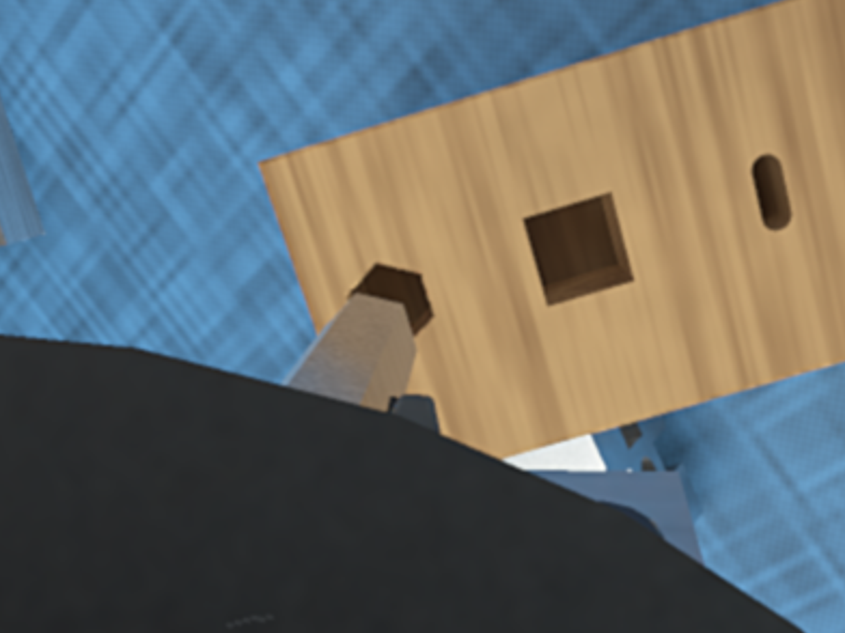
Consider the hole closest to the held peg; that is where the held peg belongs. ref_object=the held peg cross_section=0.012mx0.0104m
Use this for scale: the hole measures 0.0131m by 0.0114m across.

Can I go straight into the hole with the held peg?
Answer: Yes. It's lined up and straight, so push it straight in.

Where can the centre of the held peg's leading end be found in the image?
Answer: (370, 339)

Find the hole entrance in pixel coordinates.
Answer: (390, 306)

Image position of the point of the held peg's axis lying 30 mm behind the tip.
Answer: (344, 390)

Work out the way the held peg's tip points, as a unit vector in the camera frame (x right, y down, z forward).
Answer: [-0.03, -0.29, 0.96]

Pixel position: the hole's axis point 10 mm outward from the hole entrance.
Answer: (384, 316)

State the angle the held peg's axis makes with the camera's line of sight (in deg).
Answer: 11 degrees

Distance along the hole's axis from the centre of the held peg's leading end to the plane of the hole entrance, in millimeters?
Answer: Can't tell exactly when looking along the axis: probably 23 to 42 mm. A side view would help.

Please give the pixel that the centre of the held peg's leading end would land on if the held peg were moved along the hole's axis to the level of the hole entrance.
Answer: (388, 307)

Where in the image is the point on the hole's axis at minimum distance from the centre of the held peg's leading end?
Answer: (373, 337)

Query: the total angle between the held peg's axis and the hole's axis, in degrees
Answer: 1 degree
